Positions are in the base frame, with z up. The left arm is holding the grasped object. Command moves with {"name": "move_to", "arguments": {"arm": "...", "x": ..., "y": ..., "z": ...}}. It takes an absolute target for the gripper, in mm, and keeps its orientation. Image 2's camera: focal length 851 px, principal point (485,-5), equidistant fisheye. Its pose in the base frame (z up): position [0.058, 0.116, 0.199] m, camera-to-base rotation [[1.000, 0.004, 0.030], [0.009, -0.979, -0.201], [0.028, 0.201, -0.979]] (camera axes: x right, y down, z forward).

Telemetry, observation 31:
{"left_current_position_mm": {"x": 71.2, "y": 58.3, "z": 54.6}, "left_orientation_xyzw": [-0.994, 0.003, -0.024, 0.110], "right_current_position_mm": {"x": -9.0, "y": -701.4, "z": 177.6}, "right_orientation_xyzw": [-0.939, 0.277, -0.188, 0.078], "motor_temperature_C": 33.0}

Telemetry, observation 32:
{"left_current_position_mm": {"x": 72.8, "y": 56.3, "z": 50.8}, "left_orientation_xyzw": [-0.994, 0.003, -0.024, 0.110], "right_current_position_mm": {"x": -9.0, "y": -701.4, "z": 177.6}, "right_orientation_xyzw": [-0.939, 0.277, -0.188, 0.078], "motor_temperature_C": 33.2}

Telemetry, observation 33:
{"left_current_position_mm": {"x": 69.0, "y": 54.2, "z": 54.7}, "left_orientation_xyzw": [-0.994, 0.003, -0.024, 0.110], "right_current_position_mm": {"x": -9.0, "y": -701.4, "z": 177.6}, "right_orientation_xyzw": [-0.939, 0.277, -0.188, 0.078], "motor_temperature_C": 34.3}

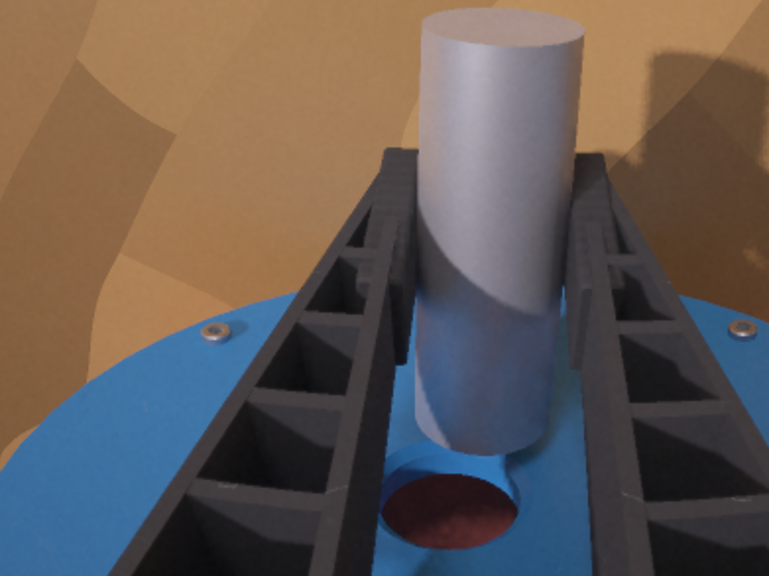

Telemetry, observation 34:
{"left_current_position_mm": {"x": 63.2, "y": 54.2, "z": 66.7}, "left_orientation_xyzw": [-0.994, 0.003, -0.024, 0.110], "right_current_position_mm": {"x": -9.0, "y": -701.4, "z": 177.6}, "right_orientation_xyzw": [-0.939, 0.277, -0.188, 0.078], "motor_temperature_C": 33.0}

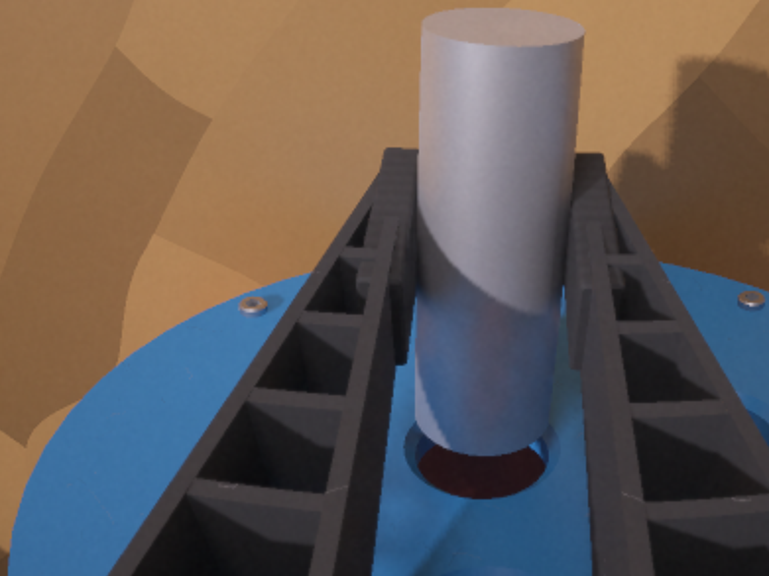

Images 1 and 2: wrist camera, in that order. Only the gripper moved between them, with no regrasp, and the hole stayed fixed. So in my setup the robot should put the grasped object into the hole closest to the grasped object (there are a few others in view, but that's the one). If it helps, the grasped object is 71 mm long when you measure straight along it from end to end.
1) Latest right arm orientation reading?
[-0.939, 0.277, -0.188, 0.078]
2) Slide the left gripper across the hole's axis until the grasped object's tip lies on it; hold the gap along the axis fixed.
{"name": "move_to", "arguments": {"arm": "left", "x": 63.2, "y": 54.2, "z": 68.0}}
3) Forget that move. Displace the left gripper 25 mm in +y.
{"name": "move_to", "arguments": {"arm": "left", "x": 63.2, "y": 79.2, "z": 66.7}}
